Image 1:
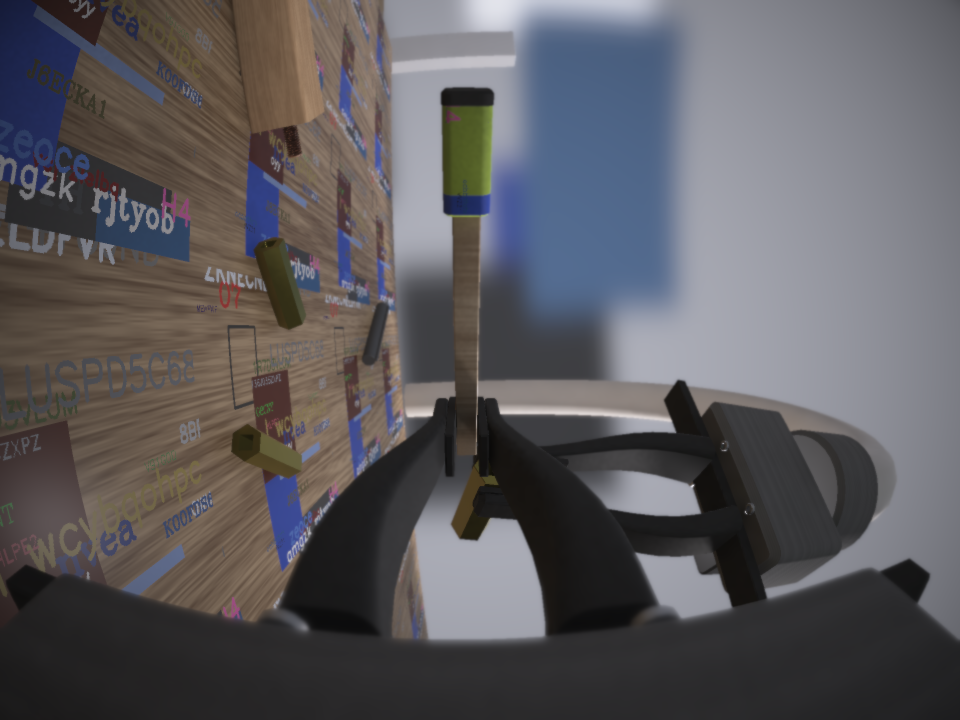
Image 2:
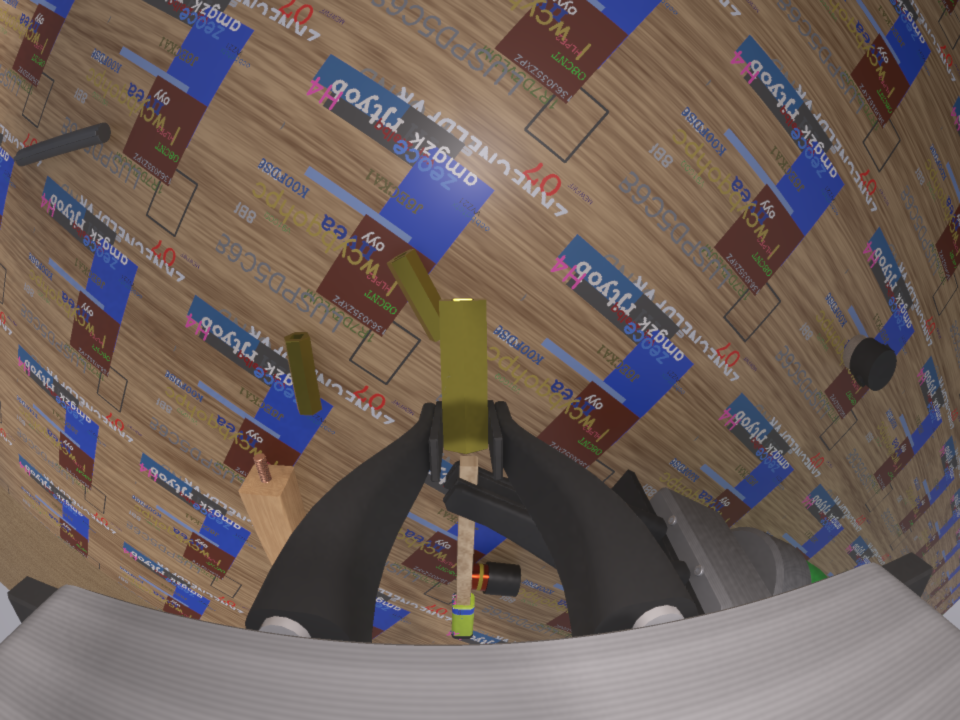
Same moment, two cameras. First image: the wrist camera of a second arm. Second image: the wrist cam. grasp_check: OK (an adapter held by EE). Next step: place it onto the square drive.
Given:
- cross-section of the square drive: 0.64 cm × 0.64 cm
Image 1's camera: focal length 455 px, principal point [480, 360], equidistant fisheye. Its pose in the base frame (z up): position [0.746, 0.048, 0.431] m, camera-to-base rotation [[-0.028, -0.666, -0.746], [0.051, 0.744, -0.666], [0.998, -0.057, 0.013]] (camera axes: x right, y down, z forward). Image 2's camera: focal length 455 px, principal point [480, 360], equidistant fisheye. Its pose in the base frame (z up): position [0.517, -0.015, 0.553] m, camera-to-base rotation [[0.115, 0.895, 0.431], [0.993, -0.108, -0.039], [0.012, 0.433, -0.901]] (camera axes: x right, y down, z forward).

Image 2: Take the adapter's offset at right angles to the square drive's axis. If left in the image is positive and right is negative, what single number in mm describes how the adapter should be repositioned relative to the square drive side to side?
-1.3 mm
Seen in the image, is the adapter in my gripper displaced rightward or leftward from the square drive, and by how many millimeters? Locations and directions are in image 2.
Leftward, 1.3 mm
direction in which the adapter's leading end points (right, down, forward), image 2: [0.01, 0.98, 0.18]
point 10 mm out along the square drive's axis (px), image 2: [470, 437]
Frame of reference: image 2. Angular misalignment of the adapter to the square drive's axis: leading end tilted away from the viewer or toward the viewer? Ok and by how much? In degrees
toward, 12°
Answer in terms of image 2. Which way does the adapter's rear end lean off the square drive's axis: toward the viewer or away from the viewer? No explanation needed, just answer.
away
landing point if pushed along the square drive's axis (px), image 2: [464, 478]
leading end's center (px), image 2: [465, 445]
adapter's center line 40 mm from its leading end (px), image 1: [471, 520]
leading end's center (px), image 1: [495, 468]
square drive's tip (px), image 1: [466, 447]
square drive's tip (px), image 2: [469, 461]
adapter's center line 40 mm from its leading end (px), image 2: [463, 319]
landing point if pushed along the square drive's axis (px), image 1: [497, 443]
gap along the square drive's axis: 13.4 mm
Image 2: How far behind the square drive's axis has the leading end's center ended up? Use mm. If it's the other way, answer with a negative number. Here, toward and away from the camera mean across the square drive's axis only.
-10.2
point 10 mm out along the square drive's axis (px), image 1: [466, 466]
